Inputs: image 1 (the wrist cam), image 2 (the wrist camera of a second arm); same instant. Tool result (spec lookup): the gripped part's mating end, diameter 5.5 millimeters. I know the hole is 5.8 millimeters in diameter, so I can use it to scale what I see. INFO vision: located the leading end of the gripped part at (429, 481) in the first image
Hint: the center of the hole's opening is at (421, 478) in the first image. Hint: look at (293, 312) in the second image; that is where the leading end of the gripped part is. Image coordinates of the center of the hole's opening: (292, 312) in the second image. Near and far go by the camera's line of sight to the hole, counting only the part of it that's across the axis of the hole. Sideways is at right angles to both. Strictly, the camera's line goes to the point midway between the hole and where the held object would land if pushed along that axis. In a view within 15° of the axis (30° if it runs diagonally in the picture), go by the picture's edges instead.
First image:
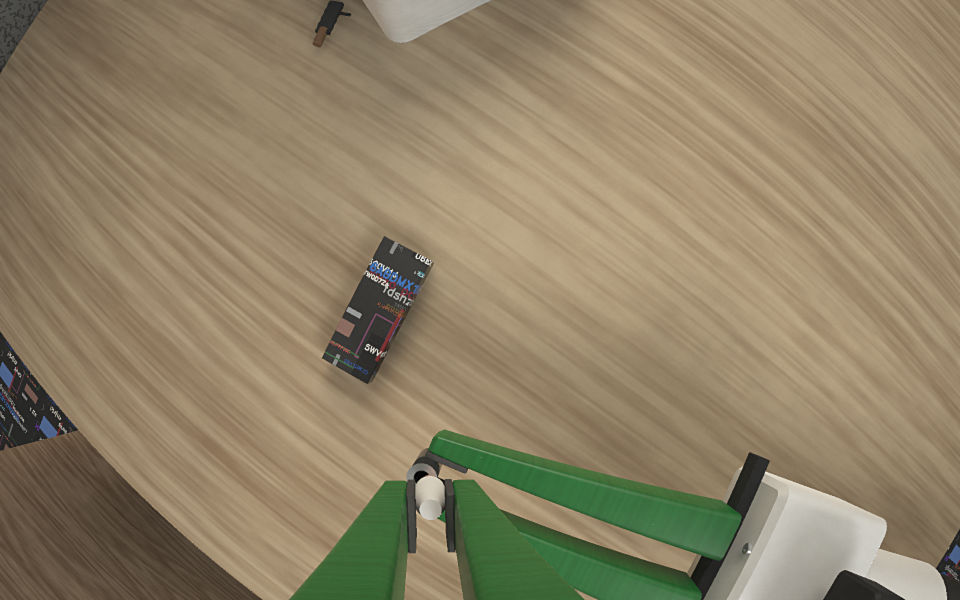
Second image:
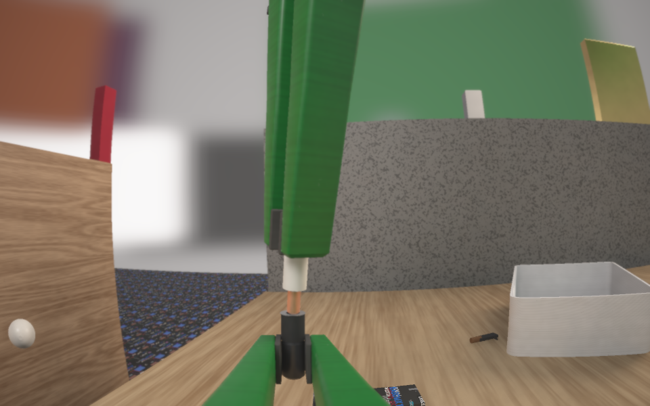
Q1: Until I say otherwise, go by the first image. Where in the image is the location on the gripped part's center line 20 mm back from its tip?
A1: (430, 497)
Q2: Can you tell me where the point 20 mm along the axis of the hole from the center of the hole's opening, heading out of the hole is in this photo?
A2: (413, 494)
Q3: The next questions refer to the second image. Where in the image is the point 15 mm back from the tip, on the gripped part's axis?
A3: (295, 278)
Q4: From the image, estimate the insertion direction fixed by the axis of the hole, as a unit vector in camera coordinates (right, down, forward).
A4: [-0.01, 1.00, -0.05]
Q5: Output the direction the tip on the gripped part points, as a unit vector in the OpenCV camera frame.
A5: [-0.07, 1.00, 0.04]
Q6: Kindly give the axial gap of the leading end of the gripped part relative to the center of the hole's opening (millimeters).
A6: 1
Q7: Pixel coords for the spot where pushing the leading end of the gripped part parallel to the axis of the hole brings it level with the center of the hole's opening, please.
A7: (293, 314)
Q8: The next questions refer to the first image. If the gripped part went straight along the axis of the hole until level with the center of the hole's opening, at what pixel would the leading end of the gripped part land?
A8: (430, 481)
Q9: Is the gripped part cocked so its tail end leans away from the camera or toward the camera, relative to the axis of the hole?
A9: toward
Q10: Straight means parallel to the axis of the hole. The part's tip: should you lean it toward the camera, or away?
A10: toward
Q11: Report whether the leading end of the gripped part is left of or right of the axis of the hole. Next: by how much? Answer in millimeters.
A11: 3 mm right
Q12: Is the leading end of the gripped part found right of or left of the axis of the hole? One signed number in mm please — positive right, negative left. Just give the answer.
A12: 3
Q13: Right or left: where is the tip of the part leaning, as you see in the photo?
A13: left
